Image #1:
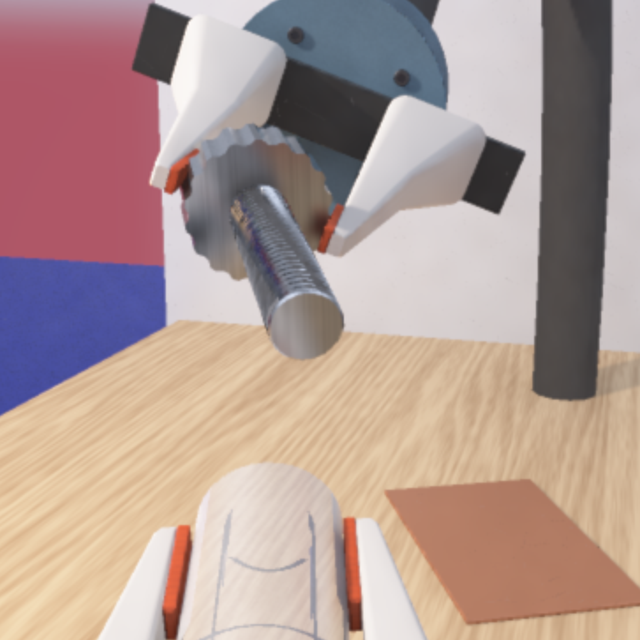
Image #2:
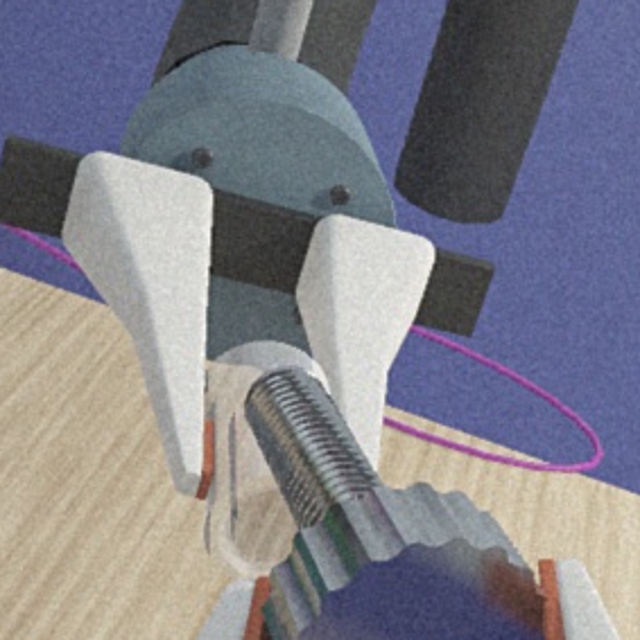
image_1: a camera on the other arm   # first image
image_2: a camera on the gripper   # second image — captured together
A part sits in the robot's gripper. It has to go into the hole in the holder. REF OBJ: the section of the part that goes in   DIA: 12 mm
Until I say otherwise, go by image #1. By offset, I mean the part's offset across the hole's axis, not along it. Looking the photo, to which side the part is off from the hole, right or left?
Right

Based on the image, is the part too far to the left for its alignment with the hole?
No

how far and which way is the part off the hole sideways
5 mm right

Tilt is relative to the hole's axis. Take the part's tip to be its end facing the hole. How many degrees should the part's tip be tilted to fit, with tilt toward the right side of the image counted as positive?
-10°

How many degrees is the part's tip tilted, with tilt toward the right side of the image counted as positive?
10°

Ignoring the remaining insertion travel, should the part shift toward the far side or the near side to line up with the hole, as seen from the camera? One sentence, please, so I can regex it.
It should shift toward the far side.

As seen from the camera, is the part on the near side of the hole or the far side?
near

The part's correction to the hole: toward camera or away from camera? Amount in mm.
Away from camera, 28 mm.

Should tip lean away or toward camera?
toward

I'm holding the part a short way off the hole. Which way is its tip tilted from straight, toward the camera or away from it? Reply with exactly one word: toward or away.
away

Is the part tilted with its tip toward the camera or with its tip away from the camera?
It's tilted 2° with its tip away from the camera.
